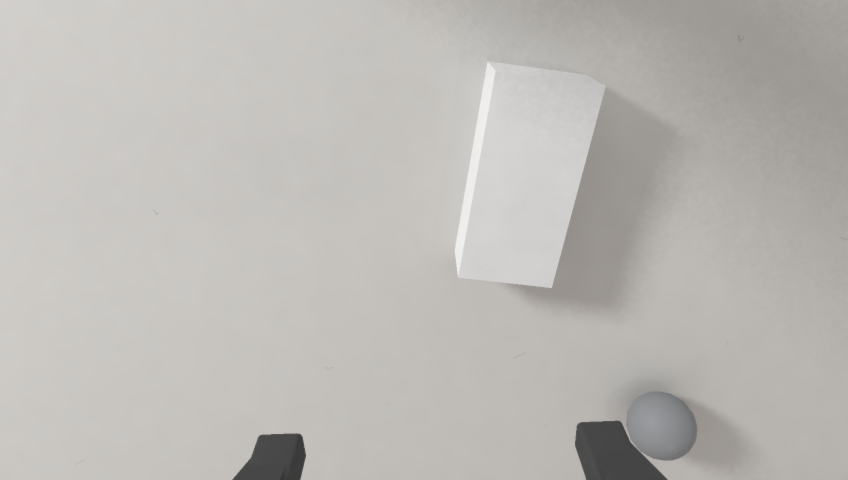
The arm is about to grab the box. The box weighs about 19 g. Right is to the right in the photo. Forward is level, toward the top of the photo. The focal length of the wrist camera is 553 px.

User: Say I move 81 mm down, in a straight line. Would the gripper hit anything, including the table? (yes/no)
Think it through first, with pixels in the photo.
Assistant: Path of the gripper's tip: (439, 439) to (432, 267)
Height above the table: 127 mm to 45 mm
Nothing is in the way.
Answer: no
